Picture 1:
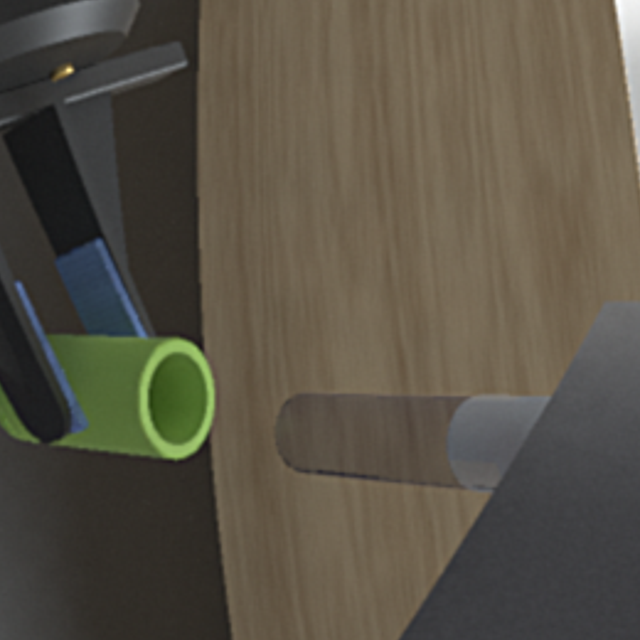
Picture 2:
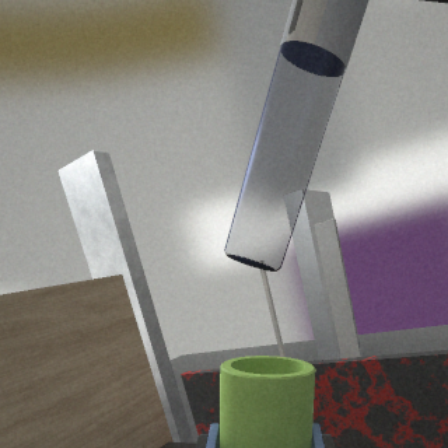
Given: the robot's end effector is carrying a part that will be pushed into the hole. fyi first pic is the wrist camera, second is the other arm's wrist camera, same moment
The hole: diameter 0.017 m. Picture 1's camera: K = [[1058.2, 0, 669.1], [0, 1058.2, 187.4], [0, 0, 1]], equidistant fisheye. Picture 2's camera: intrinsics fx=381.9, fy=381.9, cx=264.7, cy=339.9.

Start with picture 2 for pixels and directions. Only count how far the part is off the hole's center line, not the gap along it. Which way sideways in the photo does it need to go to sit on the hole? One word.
right
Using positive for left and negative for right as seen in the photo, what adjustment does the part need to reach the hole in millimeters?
-4 mm
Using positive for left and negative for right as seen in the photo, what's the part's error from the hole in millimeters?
+4 mm
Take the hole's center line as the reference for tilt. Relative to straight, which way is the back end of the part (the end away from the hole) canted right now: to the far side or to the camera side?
Camera side
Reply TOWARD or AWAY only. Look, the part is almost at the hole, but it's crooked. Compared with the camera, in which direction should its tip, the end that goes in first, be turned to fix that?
TOWARD
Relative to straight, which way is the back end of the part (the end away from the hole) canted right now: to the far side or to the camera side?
Camera side
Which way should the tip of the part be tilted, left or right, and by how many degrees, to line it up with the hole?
Right, 16 degrees
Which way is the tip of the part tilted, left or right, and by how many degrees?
Left, 16 degrees
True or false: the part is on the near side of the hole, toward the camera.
False
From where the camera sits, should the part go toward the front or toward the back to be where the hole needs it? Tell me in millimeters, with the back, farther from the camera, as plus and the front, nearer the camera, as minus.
-8 mm
